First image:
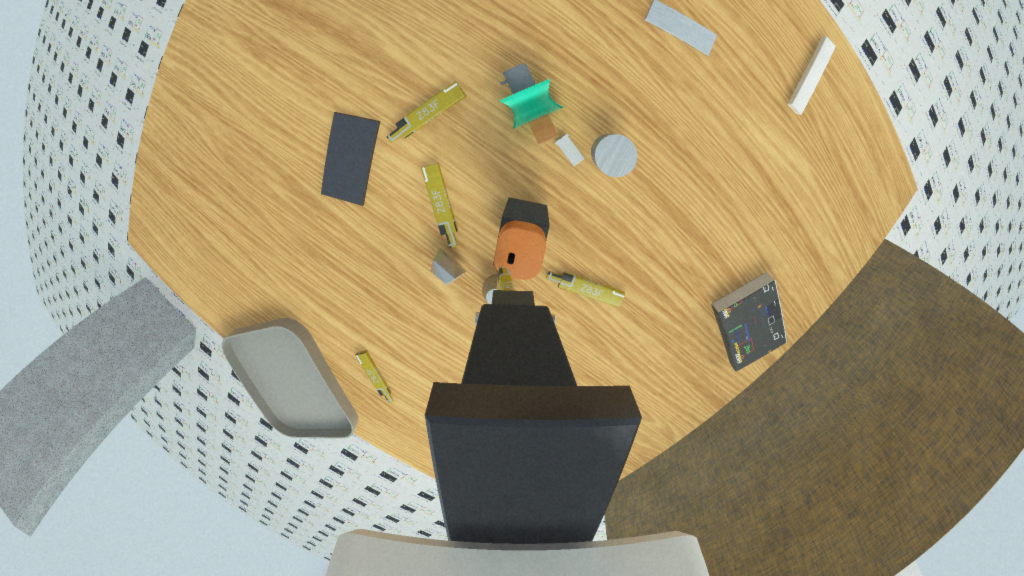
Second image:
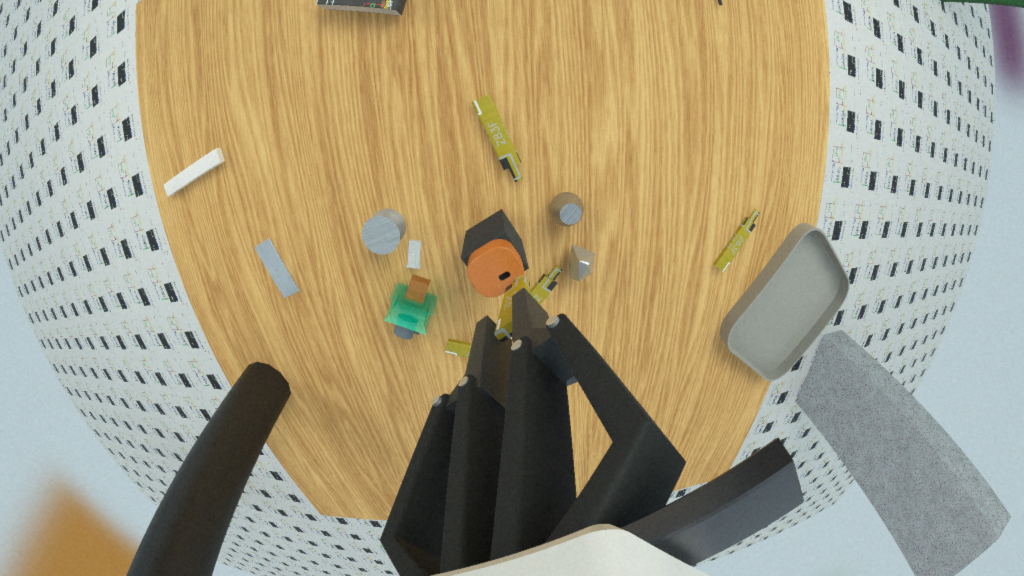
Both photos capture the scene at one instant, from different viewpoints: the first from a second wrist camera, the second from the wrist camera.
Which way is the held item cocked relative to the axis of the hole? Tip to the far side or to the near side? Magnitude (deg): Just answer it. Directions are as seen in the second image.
far side, 7.7 degrees
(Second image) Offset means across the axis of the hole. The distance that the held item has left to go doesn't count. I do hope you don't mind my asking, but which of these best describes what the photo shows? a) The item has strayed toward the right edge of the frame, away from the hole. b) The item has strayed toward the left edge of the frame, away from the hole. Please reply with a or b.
a
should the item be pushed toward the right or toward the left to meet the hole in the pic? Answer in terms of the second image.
toward the left
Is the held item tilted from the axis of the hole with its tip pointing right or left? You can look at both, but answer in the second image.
right
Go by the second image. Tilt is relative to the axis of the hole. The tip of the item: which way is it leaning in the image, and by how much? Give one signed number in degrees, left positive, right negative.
-6.6°
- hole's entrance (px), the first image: [511, 258]
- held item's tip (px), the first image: [501, 271]
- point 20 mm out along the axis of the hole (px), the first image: [508, 271]
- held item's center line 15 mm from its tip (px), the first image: [503, 281]
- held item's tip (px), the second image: [518, 279]
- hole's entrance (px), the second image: [504, 276]
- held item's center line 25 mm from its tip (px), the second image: [516, 293]
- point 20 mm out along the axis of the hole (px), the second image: [505, 290]
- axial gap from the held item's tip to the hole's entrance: 5.6 mm
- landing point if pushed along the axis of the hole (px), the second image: [518, 275]
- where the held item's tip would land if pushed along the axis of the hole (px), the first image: [501, 267]
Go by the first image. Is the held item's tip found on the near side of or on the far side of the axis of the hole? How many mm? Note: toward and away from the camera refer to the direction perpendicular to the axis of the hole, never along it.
far side, 7.6 mm
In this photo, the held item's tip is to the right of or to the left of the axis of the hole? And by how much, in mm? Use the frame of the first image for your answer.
left, 4.5 mm
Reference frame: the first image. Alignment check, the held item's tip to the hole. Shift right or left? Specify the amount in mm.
right, 4.5 mm
